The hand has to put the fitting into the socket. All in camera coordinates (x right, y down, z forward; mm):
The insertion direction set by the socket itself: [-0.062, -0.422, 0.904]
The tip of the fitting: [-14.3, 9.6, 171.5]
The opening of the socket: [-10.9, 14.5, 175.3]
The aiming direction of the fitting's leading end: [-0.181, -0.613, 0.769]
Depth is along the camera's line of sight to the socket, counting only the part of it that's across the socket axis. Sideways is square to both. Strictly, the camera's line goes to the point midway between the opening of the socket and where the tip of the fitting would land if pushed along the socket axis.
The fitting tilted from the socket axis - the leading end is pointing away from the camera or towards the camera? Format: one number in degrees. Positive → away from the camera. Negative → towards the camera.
-13

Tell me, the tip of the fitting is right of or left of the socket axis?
left

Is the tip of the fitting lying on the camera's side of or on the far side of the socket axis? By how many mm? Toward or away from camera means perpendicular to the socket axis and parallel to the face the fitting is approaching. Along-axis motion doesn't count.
camera's side, 5.9 mm

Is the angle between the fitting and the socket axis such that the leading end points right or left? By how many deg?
left, 7 degrees
